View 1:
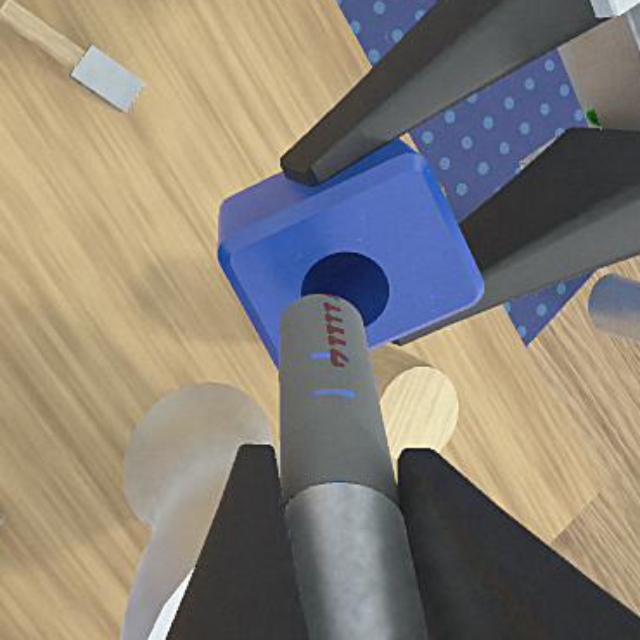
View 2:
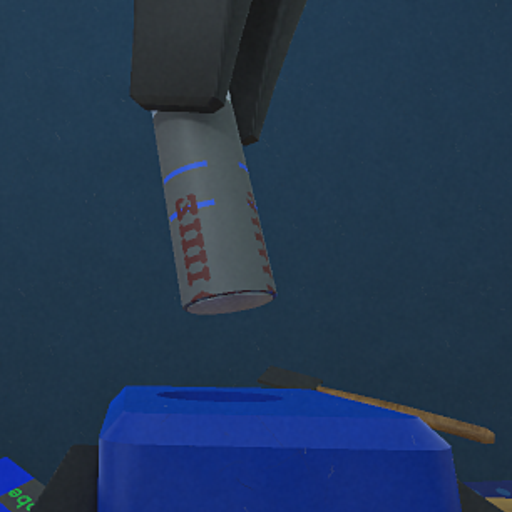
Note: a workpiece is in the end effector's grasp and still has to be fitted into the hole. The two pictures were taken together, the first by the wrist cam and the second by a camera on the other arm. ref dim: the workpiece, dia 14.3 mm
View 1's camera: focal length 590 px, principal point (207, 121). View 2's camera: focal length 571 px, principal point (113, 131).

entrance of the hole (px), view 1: (344, 292)
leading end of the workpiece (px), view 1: (320, 326)
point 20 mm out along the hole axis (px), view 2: (212, 246)
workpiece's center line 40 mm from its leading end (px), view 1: (348, 585)
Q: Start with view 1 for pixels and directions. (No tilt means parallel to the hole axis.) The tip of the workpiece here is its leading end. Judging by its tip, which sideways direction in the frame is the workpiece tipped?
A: Right
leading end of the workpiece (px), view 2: (229, 304)
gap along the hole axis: 12.2 mm
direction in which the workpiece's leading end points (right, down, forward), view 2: [0.10, 0.87, -0.48]
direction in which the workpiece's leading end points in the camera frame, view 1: [0.10, -0.37, 0.92]
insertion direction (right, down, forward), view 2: [-0.02, 0.94, -0.35]
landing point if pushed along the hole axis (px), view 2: (234, 392)
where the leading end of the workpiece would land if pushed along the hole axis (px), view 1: (310, 291)
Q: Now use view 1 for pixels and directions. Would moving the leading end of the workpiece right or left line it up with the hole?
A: right
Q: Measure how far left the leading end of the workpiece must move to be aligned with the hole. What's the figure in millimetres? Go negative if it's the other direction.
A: -6.2
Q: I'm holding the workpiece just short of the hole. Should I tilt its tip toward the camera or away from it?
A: Away from the camera.
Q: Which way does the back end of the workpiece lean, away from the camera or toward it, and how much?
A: Away from the camera, 8 degrees.
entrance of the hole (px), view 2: (218, 395)
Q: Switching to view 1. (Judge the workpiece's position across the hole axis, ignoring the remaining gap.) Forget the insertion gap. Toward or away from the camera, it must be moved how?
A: Away from the camera
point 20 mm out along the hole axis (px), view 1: (370, 355)
